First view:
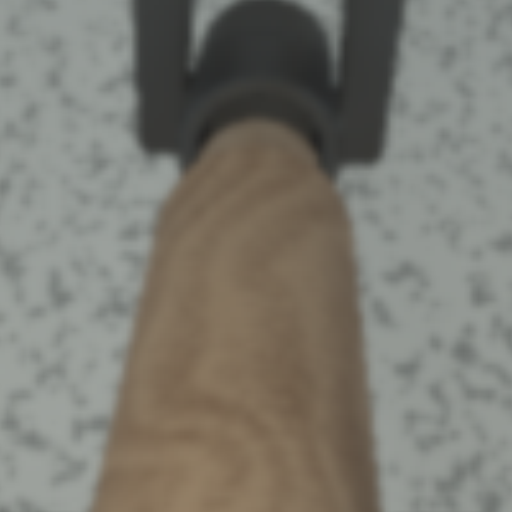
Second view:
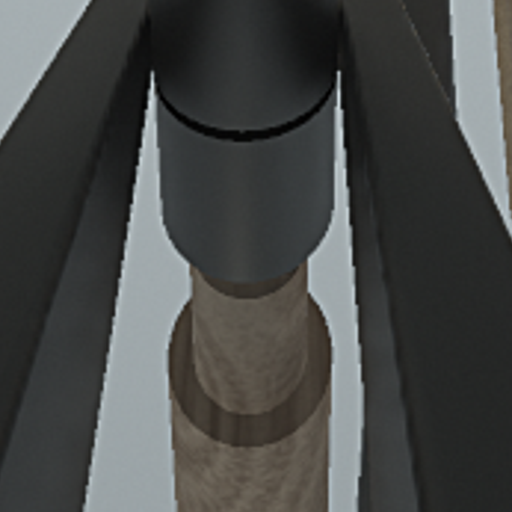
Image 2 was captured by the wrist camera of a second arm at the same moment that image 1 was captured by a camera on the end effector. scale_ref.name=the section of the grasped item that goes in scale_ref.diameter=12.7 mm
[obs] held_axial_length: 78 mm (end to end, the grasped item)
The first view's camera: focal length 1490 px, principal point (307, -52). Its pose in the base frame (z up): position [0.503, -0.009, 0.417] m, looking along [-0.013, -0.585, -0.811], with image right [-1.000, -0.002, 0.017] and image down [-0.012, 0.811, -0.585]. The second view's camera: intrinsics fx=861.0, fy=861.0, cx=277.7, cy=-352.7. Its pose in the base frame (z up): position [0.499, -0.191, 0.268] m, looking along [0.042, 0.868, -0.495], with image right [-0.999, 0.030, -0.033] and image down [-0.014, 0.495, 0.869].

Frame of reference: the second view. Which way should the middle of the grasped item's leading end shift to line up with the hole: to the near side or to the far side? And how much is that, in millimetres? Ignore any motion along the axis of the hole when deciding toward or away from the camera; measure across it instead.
0 mm
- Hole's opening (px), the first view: (259, 156)
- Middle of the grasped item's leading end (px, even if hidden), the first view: (258, 176)
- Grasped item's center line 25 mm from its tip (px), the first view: (252, 280)
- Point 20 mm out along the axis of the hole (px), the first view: (255, 230)
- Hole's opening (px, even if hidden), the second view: (248, 198)
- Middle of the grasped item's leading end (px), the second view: (248, 241)
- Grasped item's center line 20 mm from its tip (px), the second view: (250, 369)
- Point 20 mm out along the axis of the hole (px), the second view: (250, 332)
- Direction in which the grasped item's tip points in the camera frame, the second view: [0.00, -0.95, -0.31]
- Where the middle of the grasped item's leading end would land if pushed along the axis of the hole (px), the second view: (248, 198)
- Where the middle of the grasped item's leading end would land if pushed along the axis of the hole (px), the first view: (259, 156)
